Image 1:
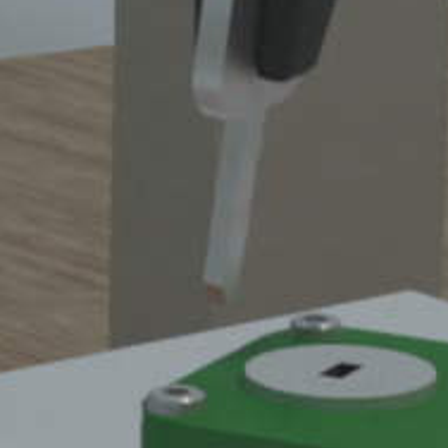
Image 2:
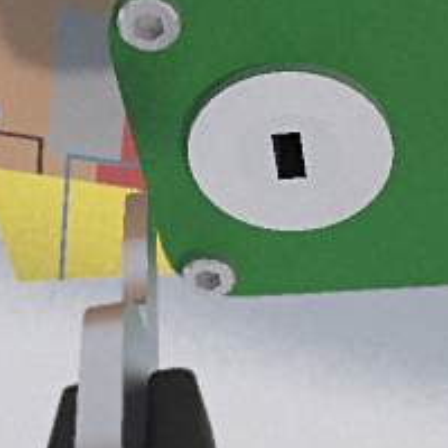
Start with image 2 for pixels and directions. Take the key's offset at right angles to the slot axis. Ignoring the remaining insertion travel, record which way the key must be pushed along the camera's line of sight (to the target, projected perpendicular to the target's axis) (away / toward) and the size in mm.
Toward, 4 mm
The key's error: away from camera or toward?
Away from the camera.
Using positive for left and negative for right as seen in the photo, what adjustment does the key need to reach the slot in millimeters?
-17 mm
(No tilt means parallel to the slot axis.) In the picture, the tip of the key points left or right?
left
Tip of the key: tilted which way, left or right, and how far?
7° to the left
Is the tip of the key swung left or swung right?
It's swung left.
